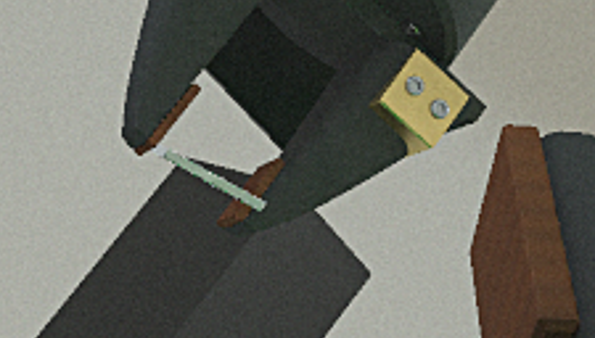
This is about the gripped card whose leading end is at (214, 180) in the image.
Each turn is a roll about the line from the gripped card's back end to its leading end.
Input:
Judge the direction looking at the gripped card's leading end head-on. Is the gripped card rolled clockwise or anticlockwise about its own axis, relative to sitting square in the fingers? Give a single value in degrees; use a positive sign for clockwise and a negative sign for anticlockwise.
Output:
-12
